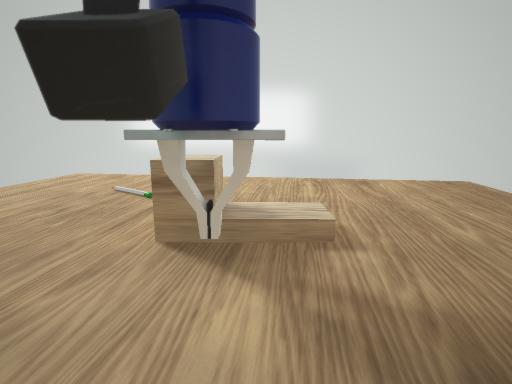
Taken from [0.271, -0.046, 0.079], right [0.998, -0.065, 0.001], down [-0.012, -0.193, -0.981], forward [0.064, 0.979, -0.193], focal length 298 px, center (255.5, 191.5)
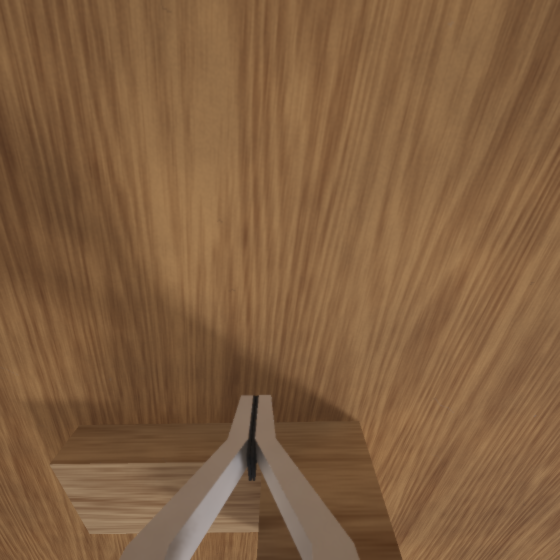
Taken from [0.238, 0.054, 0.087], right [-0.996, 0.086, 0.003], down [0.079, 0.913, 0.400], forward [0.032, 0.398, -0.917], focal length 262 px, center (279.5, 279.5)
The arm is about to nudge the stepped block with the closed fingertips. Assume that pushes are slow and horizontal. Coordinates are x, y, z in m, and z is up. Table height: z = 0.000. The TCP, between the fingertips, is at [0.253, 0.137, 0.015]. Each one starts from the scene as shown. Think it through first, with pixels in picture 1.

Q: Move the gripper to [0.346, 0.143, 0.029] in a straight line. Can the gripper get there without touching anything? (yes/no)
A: Path of the gripper's tip: [210, 235] to [350, 210]
Height above the table: 0.015 m to 0.029 m
Nothing is in the way.
Answer: yes

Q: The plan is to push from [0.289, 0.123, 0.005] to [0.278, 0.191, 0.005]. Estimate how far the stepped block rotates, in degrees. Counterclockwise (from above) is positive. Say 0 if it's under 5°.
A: Center of mass: [221, 204]
Path: [267, 257] to [246, 224]
Looking along the push, its line passes 0.019 m right of the center of mass.
Pushing on the right turns it counterclockwise.
Answer: 19

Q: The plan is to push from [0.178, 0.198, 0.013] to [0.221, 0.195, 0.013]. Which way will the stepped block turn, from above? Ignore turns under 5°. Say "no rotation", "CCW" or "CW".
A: Center of mass: [221, 204]
Path: [124, 214] to [177, 214]
Looking along the push, its line passes 0.001 m left of the center of mass.
That leaves almost no lever to turn it.
Answer: no rotation
